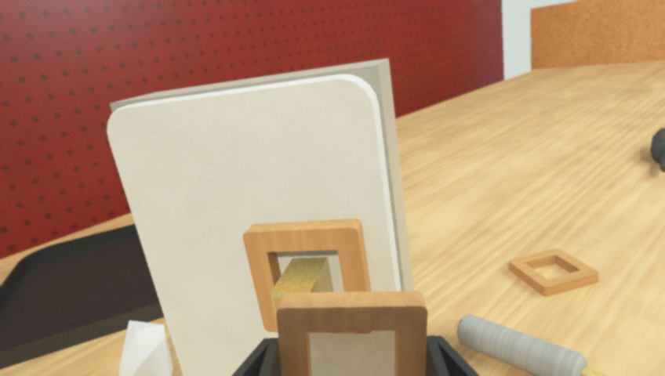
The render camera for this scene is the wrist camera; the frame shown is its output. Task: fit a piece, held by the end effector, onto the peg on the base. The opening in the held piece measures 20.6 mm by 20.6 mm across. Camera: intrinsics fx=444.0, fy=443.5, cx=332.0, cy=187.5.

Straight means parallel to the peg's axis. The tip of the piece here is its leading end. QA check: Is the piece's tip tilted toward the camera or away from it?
The tip is tilted 4.5° away from the camera.
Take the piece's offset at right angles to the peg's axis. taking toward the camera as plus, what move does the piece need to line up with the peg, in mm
+0.6 mm
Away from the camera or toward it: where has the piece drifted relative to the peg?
Away from it
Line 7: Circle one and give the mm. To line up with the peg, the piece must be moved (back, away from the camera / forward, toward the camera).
Forward, toward the camera, 0.6 mm
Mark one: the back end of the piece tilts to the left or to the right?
right
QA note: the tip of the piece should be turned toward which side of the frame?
Right
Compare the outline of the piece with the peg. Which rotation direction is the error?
Clockwise
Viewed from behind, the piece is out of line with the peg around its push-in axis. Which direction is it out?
Clockwise
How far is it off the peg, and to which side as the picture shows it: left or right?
17.3 mm to the right
